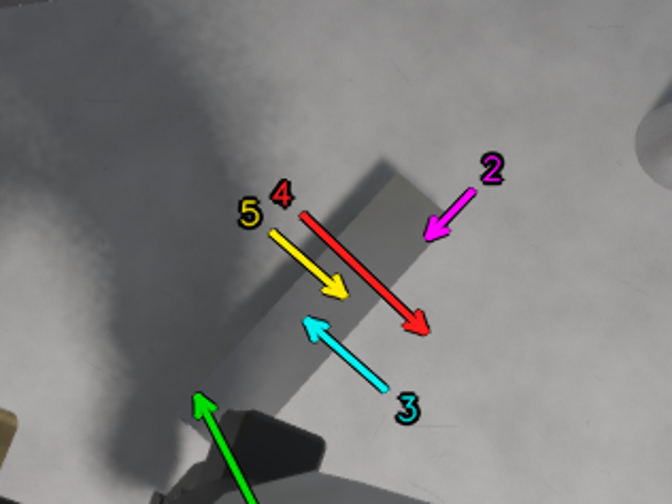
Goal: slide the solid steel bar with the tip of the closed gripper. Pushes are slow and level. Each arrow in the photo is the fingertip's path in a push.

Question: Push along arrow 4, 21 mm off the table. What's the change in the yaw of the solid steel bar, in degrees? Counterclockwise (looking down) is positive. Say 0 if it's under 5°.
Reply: -46
